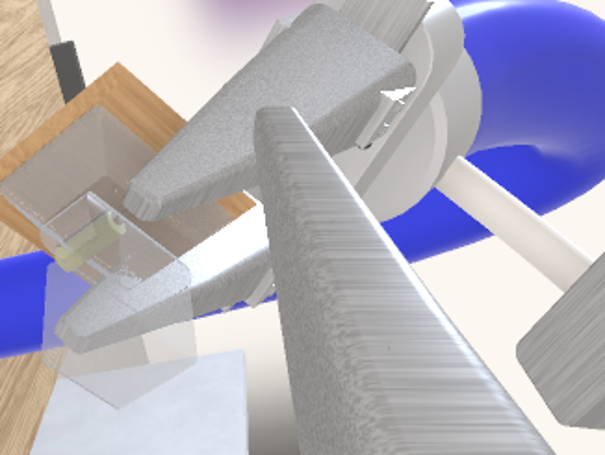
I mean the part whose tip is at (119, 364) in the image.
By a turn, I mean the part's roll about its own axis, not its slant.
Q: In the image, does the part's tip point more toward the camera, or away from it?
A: Toward

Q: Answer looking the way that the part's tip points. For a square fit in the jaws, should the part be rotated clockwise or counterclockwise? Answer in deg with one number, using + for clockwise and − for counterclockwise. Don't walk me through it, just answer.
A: 24
